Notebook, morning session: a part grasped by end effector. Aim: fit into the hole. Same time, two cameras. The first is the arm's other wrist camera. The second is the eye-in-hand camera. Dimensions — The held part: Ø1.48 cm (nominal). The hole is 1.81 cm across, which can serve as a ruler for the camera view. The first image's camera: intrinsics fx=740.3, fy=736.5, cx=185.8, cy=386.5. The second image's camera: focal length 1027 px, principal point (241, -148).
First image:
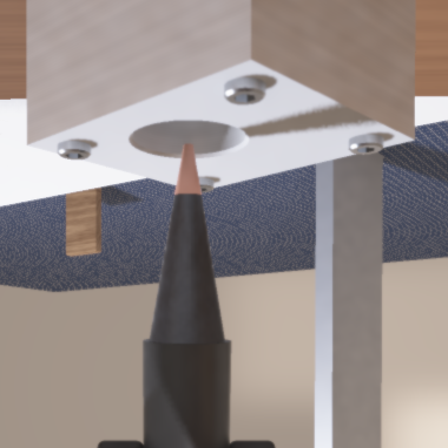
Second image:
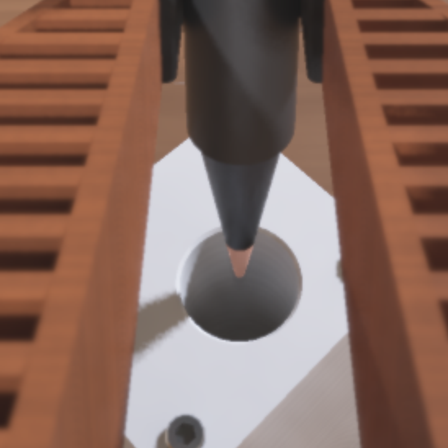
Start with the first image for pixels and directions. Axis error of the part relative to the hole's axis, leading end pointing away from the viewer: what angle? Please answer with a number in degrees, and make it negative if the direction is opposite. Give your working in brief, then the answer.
If it were straight, the part would be seen about 72° from end-on
It's seen about 80° from end-on
Its tail end leans 80 - 72 = 8° away from the viewer, so its leading end points toward the viewer
Final answer: -8
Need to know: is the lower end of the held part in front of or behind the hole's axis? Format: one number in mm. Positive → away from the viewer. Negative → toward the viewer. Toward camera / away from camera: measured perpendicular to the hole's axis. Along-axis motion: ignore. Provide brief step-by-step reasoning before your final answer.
The first image: leading end at (188, 144), hole at (188, 140)
The second image: leading end at (239, 272), hole at (239, 280)
Let g be the gap along the axis, d the offset away from the first image's camera, and s the offset to the right in the first image
s ≈ -0.1 mm
In the first image it looks 0.6 mm out along the axis: 0.95 g + 0.31 d = 0.6
In the second image it looks 1.1 mm out along the axis: 0.48 g + 0.88 d = 1.1
Solving: g = 0.3 mm, d = 1.1 mm
Final answer: +1.1
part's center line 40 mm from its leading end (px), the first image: (186, 388)
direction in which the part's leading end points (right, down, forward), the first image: [0.01, -0.99, -0.14]
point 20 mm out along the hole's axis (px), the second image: (239, 206)
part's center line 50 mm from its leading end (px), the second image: (241, 20)
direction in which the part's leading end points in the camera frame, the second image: [-0.01, 0.85, 0.52]
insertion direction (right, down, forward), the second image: [0.00, 0.78, 0.62]
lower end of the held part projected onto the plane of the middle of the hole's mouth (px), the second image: (239, 273)
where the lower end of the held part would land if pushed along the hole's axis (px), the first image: (188, 143)
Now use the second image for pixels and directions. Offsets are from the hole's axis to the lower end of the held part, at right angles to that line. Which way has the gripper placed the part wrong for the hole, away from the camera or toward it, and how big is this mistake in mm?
Away from the camera, 1.1 mm.
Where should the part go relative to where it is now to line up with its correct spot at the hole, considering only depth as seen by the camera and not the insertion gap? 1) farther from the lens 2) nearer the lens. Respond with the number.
2
